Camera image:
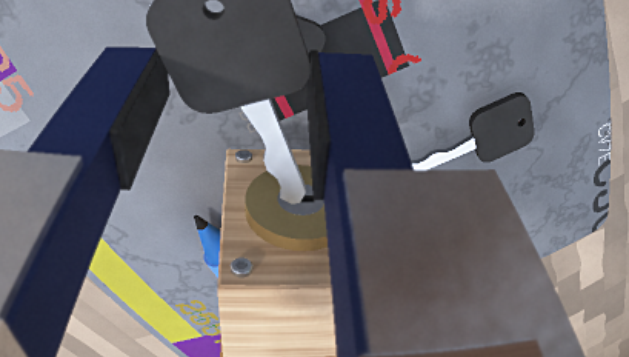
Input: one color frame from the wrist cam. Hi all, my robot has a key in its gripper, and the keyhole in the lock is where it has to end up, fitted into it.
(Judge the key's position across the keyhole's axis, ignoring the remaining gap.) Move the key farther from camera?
Yes
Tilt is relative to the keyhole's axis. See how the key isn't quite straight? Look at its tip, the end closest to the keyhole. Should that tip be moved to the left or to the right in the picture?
Left
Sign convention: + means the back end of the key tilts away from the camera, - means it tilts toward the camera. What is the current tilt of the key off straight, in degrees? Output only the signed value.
-6
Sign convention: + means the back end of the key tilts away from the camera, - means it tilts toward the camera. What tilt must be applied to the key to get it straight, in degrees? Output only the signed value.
+6
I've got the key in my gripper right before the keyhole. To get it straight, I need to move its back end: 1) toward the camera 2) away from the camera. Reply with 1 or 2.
2
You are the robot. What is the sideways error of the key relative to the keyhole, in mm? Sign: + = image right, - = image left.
-1.2 mm
